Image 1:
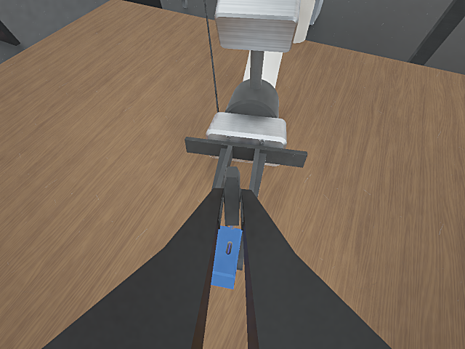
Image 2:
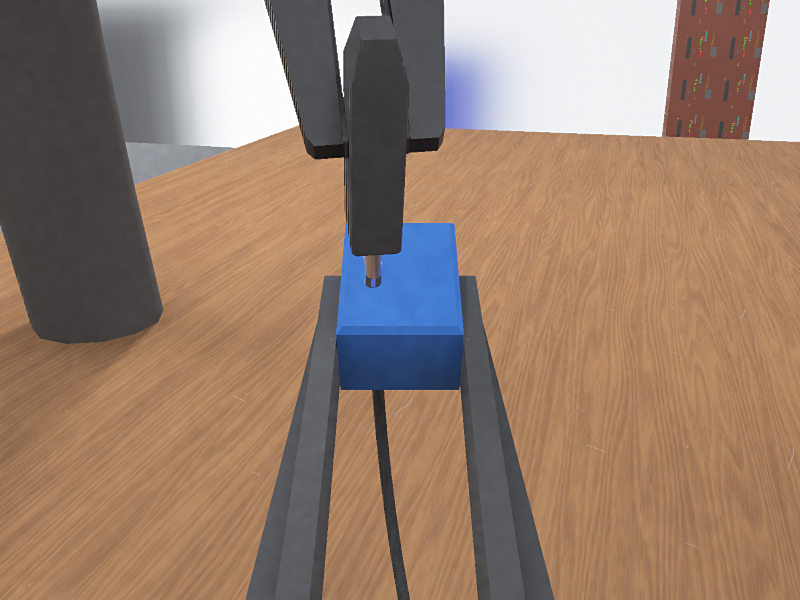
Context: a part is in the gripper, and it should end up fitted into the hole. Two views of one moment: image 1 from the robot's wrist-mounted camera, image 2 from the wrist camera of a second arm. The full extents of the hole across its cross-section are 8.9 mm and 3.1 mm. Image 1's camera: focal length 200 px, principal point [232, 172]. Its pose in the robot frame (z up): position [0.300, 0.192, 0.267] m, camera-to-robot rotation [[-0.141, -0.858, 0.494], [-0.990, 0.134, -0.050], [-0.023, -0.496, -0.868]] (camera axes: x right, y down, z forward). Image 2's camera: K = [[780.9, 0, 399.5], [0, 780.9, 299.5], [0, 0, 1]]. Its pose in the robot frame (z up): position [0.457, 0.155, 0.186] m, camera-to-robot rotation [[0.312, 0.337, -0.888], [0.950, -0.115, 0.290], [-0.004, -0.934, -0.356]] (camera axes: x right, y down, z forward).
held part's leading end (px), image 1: [232, 223]
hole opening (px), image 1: [229, 247]
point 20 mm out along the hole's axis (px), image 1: [230, 227]
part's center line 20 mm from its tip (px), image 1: [232, 202]
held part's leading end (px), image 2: [371, 264]
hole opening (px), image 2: [373, 272]
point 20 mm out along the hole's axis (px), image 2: [370, 185]
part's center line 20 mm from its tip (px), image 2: [373, 165]
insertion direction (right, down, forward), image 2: [0.00, 0.73, 0.68]
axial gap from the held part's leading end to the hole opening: 10.4 mm
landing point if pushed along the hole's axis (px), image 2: [372, 308]
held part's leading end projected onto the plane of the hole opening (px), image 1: [231, 233]
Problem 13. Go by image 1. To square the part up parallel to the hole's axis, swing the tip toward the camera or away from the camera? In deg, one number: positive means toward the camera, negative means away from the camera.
1
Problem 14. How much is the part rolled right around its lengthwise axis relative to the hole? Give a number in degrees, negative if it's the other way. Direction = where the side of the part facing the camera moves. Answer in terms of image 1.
8
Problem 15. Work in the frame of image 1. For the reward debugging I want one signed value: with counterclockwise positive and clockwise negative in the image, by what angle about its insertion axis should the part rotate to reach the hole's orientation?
-8°
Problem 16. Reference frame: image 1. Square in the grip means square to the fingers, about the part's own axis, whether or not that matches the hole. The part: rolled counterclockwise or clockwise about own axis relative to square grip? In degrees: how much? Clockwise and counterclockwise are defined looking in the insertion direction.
0 deg
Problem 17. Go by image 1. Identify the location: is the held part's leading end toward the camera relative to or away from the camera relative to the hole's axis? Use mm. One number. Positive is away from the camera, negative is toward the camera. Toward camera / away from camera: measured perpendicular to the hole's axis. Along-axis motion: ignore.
9.9
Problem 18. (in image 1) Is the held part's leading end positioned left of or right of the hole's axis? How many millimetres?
1.1 mm right
